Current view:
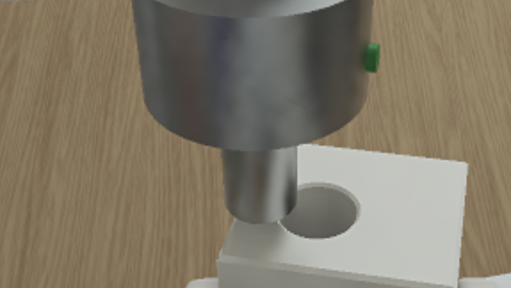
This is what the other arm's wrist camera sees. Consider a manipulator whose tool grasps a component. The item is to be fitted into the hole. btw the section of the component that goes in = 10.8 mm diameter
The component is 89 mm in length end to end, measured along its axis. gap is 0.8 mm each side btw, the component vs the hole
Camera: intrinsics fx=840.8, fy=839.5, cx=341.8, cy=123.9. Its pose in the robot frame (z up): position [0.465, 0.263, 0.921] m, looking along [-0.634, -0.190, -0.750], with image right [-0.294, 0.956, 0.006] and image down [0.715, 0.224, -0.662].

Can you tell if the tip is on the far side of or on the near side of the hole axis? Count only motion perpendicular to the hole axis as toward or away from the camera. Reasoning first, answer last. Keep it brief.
Tip at x=260, y=201, hole at x=317, y=209
Gap along the axis ≈ 3.8 mm
Pushed straight in, it lands at x=261, y=220
Its miss has a component of 9.1 px to the near side
Scale that way ≈ 4.33 px/mm
Offset = 9.1 / 4.33 = 2.1 mm
Final answer: Near side

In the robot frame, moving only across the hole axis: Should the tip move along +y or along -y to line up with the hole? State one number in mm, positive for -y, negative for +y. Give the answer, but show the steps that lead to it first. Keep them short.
Move right ≈ 8.5 mm, along [-0.35, 0.93, -0.03]
Move to the far side ≈ 2.1 mm, along [-0.91, -0.35, -0.23]
y: 8.5 × 0.93 + 2.1 × -0.35 = 7.2 mm
Final answer: -7.2

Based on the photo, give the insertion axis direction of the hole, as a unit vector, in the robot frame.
[0.23, 0.06, -0.97]

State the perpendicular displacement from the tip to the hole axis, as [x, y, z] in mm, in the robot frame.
[-4.9, 7.2, -0.7]

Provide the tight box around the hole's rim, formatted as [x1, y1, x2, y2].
[277, 184, 357, 236]

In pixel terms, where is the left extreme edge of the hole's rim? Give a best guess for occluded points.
x=277, y=210

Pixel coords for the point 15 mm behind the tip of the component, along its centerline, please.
x=258, y=117

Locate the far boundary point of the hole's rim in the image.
x=315, y=184

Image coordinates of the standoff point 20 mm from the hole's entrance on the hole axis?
x=317, y=101

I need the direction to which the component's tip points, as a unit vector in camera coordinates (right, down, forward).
[-0.03, 0.82, 0.57]

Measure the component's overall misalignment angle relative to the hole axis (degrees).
1
